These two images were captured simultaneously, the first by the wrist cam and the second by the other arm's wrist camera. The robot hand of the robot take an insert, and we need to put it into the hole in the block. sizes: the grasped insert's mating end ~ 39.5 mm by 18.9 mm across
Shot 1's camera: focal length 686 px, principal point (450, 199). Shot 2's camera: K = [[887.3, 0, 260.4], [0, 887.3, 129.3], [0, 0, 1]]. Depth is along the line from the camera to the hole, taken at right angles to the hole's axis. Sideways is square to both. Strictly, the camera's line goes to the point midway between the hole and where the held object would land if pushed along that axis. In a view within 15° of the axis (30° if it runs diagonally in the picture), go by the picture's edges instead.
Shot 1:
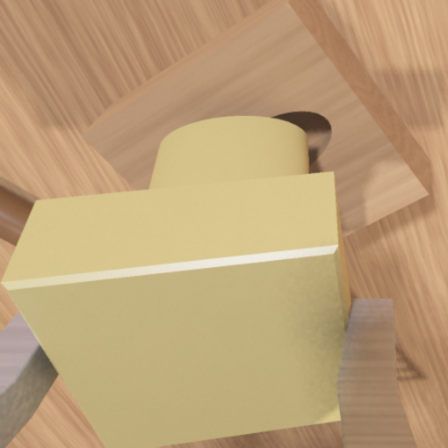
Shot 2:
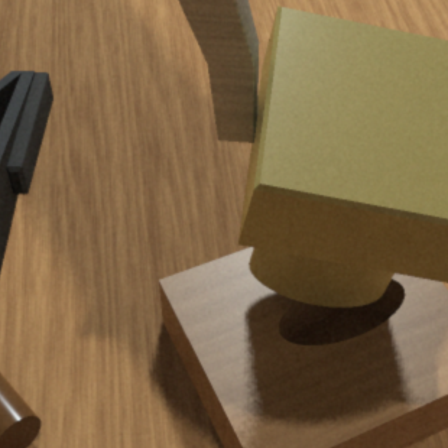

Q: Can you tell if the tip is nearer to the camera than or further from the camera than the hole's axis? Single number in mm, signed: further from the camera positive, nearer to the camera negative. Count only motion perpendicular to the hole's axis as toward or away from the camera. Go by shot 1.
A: -1
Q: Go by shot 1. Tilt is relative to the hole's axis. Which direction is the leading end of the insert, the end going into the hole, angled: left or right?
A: left
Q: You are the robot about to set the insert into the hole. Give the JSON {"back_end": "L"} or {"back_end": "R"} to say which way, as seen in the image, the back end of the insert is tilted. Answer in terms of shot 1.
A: {"back_end": "R"}
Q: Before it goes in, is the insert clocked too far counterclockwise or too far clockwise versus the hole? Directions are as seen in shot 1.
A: clockwise
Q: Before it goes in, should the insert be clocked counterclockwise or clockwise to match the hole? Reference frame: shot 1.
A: counterclockwise
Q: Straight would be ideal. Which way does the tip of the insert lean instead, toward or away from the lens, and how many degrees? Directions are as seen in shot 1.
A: Toward the lens, 2°
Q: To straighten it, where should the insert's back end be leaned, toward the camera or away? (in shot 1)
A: It should be leaned toward the camera.
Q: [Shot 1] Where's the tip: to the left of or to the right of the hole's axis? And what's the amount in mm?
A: 10 mm left
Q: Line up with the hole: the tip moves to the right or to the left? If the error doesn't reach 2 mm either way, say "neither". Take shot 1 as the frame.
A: right
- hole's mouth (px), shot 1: (272, 152)
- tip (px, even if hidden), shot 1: (235, 142)
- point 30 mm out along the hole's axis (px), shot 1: (245, 212)
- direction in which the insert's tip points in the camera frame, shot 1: [-0.17, -0.65, 0.74]
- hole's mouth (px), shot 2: (343, 309)
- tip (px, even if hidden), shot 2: (316, 277)
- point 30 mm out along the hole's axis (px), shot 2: (352, 238)
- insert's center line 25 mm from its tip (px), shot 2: (337, 229)
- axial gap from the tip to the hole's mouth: 5 mm
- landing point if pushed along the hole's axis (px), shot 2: (315, 289)
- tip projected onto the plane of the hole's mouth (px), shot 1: (240, 133)
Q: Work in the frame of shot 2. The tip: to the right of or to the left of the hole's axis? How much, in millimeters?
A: 8 mm left
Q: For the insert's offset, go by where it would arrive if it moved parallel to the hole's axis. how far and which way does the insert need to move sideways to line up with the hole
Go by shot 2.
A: 8 mm right
